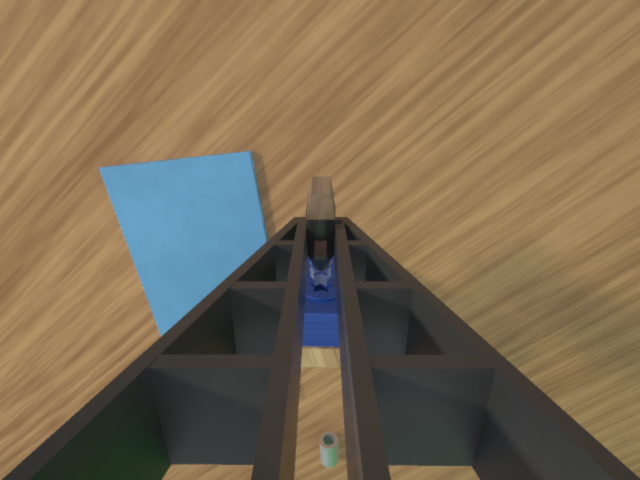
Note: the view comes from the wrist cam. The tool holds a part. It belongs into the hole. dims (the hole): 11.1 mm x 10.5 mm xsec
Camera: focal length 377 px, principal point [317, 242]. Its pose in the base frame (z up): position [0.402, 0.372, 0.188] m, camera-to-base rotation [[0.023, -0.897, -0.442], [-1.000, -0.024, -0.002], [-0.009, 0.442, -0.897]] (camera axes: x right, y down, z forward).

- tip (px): [320, 279]
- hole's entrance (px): [321, 286]
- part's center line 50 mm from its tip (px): [320, 187]
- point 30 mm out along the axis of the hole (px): [323, 223]
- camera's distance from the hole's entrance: 16.7 cm
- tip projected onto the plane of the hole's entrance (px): [320, 288]
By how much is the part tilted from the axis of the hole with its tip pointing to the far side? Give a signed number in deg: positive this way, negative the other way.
21
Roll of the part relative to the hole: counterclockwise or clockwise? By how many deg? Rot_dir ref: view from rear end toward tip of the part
0 degrees
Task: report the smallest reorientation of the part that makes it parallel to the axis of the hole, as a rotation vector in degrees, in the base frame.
[0, 21, -1]
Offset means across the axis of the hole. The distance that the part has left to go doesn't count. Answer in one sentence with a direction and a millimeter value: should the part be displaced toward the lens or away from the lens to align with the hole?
It should be displaced 1.6 mm away from the lens.
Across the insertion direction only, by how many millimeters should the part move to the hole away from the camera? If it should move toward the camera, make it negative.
+1.6 mm
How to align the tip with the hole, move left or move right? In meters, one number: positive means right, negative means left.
0.0004
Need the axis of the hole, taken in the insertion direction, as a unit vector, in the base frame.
[-1.00, 0.00, 0.00]
